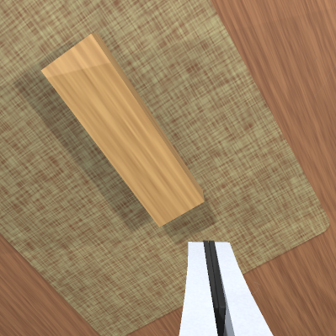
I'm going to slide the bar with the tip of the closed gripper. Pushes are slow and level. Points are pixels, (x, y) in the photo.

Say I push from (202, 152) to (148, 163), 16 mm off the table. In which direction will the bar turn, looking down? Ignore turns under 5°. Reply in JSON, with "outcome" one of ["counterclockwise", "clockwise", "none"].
{"outcome": "clockwise"}
